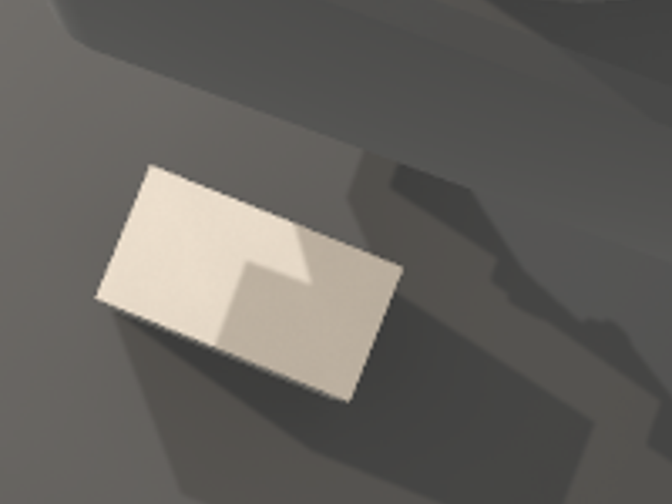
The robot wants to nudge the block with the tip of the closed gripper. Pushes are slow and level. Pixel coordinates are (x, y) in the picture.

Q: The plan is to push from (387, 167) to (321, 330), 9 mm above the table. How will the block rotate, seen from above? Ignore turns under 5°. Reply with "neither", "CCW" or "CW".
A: CW
